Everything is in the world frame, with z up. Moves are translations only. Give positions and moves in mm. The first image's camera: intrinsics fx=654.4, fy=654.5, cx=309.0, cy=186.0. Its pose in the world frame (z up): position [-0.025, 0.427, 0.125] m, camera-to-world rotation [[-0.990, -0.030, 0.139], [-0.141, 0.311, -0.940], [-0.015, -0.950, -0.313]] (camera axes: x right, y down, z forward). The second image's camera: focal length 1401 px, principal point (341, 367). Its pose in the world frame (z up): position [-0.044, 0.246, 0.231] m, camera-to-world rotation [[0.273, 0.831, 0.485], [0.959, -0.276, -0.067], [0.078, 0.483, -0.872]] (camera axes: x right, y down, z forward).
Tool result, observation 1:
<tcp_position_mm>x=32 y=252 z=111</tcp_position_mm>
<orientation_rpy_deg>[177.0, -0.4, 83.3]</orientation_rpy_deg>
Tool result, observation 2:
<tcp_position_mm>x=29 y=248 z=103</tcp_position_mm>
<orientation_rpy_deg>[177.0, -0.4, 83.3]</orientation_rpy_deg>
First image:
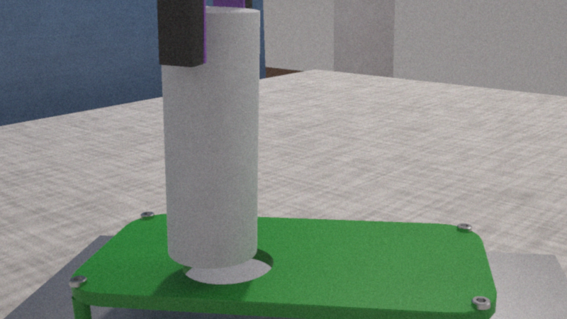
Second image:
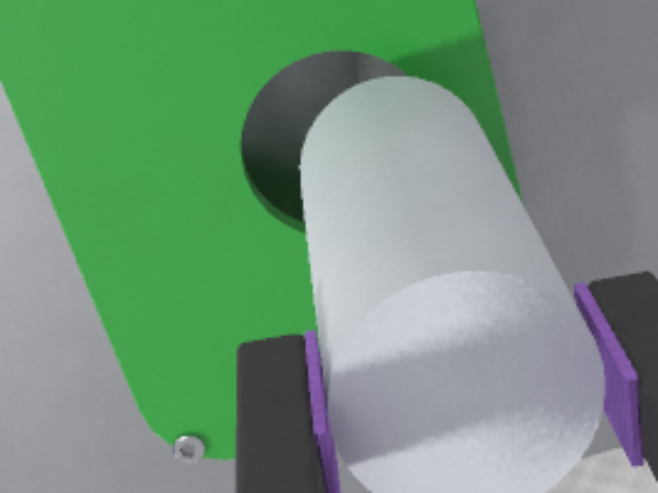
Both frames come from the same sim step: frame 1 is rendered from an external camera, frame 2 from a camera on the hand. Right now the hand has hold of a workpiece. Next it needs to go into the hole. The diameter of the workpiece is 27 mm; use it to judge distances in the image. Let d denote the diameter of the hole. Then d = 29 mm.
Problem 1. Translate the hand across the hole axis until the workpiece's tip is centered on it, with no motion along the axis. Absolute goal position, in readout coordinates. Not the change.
x=26 y=241 z=103

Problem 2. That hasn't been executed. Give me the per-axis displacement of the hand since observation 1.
x=-3 y=-4 z=-8
